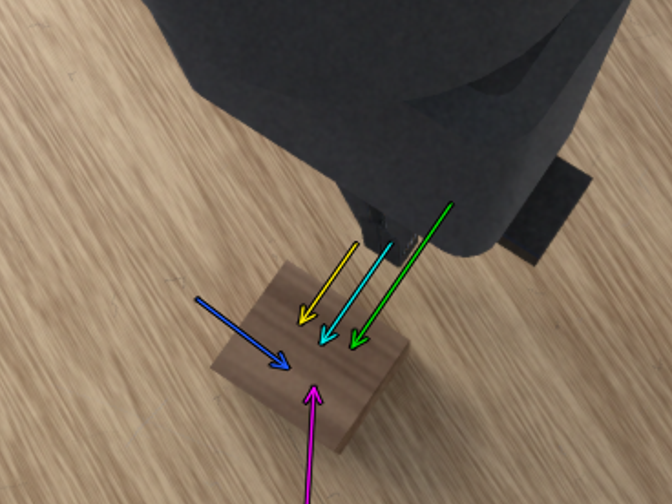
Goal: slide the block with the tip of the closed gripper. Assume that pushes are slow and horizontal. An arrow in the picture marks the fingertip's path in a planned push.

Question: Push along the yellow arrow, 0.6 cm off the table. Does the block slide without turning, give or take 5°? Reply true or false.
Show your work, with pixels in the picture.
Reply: The push goes from [356, 243] to [300, 322].
In the picture, it goes mostly down.
The center of mass is at [314, 359].
The push's line passes left of the center of mass.
Pushing down, left of the center of mass, turns it counterclockwise.
Answer: false
